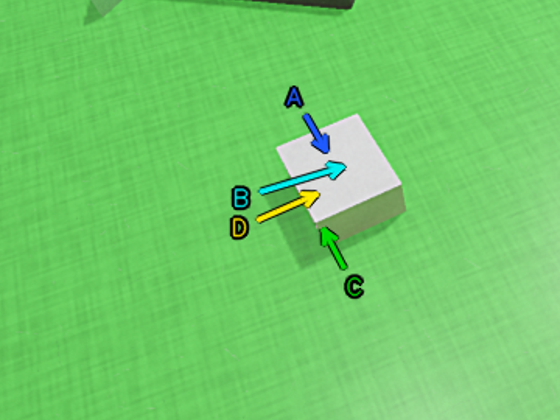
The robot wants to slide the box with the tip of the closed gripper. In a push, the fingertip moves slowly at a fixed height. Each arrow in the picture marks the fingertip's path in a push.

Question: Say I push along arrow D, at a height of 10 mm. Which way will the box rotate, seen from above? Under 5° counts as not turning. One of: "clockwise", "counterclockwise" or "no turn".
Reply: no turn
